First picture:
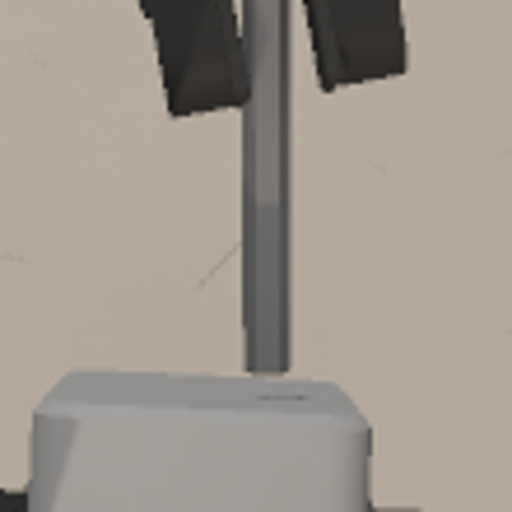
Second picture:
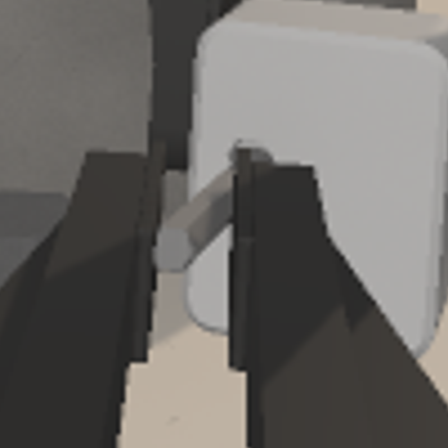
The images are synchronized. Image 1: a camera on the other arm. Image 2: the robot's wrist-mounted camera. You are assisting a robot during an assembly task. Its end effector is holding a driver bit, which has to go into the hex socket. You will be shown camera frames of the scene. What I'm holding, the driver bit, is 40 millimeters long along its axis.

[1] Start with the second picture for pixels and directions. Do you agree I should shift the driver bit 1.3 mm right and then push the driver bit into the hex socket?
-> No. That move goes the wrong way. Swing the driver bit's rear end 3° left and 6° down in the image, pivoting on its tip. Shift the driver bit 1.3 mm left. Then guide it straight in.

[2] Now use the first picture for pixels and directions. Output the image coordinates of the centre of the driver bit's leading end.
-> [267, 372]

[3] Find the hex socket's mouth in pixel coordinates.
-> [283, 397]

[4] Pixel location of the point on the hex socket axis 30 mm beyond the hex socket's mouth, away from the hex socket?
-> [299, 7]

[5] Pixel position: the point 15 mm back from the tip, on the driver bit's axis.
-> [266, 176]

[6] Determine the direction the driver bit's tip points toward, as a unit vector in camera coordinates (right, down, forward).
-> [0.01, 1.00, 0.04]

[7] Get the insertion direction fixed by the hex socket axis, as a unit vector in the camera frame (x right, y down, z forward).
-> [-0.04, 1.00, -0.06]

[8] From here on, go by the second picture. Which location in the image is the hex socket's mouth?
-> [248, 158]

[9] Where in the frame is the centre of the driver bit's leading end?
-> [258, 165]

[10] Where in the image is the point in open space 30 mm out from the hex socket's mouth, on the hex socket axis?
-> [165, 253]

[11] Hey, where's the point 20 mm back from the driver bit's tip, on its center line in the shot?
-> [219, 202]

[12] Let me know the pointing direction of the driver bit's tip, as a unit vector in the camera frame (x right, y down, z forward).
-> [0.23, 0.05, 0.97]

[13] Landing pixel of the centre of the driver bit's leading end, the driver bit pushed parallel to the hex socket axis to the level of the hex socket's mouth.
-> [262, 160]

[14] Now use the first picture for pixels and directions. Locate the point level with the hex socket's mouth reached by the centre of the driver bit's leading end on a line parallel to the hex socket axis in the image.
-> [266, 396]
